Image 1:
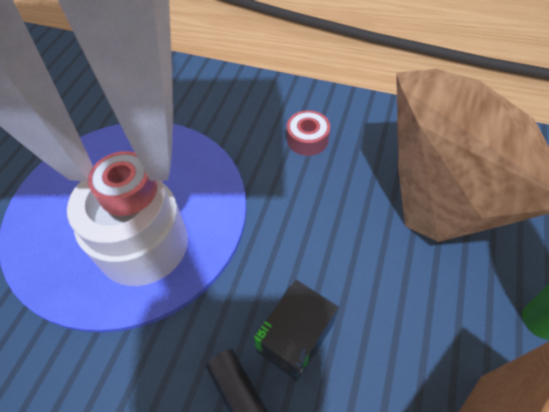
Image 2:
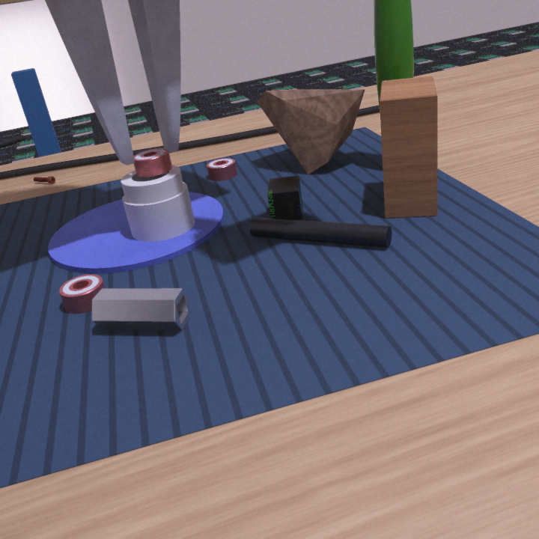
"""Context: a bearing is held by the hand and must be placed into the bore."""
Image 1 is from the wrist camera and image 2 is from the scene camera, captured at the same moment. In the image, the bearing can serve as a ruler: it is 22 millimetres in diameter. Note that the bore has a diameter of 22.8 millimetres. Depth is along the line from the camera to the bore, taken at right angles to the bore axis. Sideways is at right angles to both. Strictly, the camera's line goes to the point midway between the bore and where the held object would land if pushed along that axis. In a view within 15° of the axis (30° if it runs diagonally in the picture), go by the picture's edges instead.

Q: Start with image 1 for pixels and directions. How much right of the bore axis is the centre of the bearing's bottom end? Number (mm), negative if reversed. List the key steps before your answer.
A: Leading end at [128, 191], bore at [115, 199]
Gap along the axis ≈ 0.4 mm
Pushed straight in, it lands at [128, 191]
Its miss has a component of 14.7 px right
Scale that way ≈ 2.79 px/mm
Offset = 14.7 / 2.79 = 5.3 mm
So: 5.3
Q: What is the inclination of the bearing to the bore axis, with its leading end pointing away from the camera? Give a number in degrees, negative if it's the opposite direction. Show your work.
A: Leading end at [128, 191]
10 mm back along its center line: [119, 174]
If it were straight, that would be at [119, 175]
The difference has a component of 0.6 px farther from the camera
At about 2.14 px/mm, that's 0.6 / 2.14 = 0.3 mm
Its tail end leans asin(0.3 / 10) = 2° that way, so its leading end points closer to the camera
So: -2
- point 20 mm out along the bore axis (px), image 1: [95, 165]
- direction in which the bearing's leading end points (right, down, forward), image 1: [0.03, 0.56, 0.83]
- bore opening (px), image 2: [150, 174]
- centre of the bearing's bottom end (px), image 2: [154, 170]
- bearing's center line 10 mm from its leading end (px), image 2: [150, 154]
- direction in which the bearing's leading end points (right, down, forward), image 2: [0.16, 0.87, 0.46]
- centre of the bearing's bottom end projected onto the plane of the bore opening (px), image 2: [154, 171]
